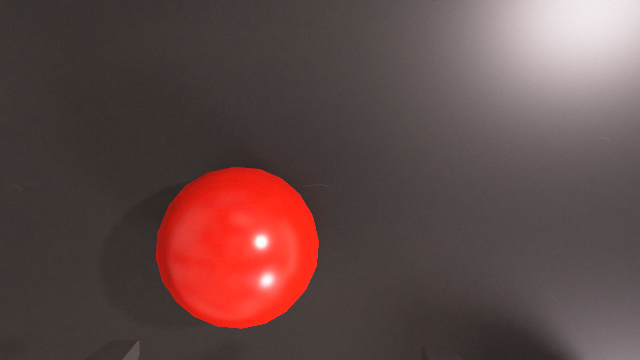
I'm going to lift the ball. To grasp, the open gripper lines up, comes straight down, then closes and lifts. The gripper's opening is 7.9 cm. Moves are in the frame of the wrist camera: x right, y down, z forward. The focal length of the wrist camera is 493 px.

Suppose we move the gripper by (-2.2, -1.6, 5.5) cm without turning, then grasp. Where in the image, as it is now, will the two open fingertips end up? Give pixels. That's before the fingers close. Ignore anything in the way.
(135, 259) and (336, 263)

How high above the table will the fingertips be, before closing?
3.2 cm

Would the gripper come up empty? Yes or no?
No
